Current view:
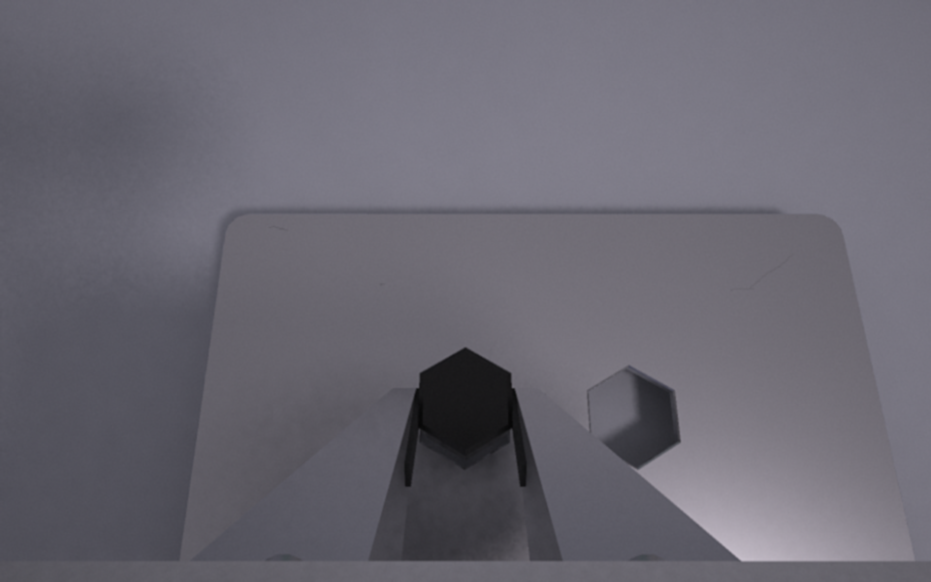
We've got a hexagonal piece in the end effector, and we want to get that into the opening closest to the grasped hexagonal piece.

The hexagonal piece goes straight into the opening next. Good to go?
Yes. It's lined up and straight, so push it straight in.
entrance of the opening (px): (464, 416)
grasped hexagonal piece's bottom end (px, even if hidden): (465, 416)
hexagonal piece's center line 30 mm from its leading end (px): (465, 401)
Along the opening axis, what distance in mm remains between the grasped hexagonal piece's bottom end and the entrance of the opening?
Unclear when looking along the axis: probably 0 to 9 mm. A side view would help.
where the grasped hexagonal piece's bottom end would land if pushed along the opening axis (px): (465, 416)
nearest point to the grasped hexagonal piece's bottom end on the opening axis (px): (464, 415)
